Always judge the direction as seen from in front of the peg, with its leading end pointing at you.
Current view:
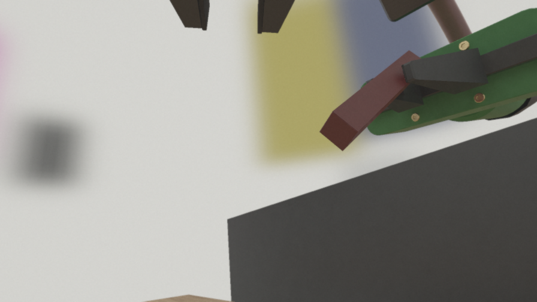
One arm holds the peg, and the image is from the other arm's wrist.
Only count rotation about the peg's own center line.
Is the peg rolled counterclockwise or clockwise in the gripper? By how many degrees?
counterclockwise, 29 degrees
